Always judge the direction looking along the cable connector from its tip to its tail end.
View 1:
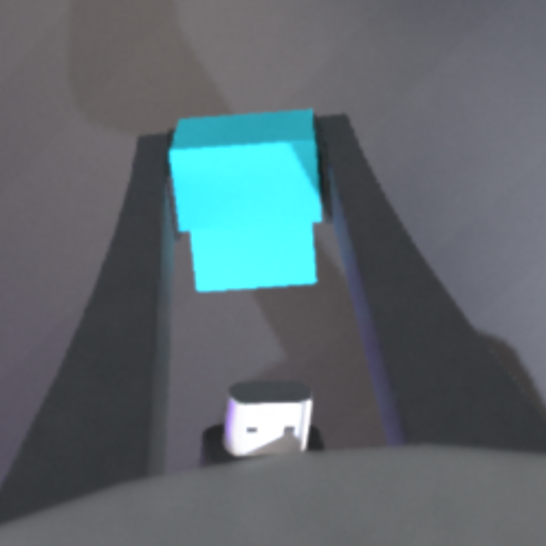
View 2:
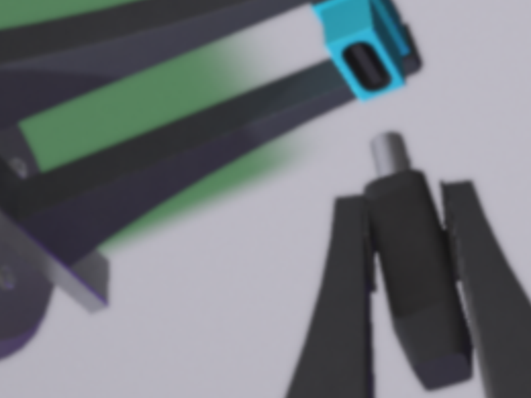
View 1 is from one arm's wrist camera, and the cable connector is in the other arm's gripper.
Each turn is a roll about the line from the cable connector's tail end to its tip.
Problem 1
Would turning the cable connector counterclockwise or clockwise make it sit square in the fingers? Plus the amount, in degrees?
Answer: counterclockwise, 7.4°
